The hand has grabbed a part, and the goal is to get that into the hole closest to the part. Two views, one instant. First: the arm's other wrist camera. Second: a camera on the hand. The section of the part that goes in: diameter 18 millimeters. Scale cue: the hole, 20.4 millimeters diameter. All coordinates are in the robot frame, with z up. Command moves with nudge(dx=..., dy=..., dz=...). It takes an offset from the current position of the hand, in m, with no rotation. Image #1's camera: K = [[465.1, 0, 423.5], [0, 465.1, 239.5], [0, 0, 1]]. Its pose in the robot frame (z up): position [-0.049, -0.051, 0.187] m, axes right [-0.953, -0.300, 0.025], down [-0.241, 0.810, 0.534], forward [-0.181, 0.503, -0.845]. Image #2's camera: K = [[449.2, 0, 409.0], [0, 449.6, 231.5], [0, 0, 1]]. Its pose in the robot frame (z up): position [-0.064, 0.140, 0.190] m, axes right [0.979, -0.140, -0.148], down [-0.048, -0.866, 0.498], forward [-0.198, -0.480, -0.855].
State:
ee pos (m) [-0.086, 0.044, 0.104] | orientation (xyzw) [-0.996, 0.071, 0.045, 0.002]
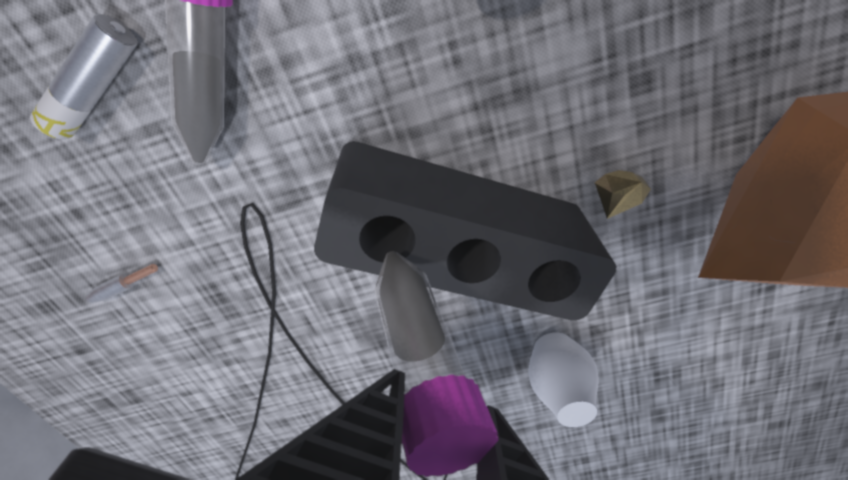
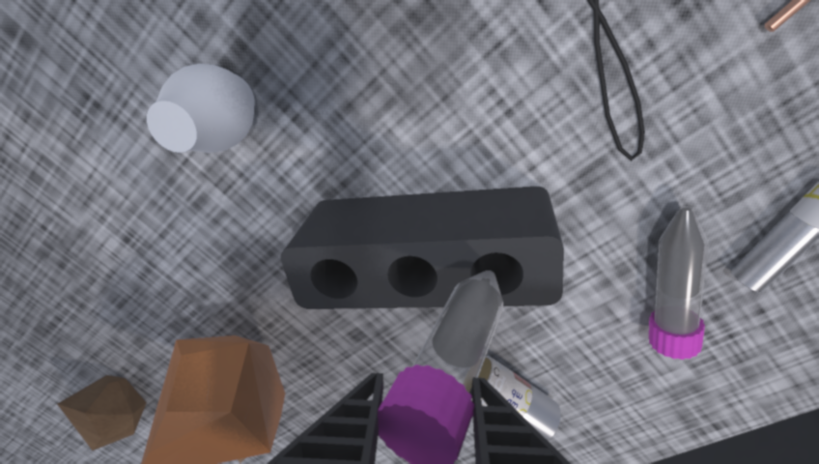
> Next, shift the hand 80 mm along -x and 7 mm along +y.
nudge(dx=-0.080, dy=0.007, dz=0.000)
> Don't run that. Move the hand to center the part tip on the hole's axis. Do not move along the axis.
nudge(dx=0.003, dy=-0.003, dz=0.000)
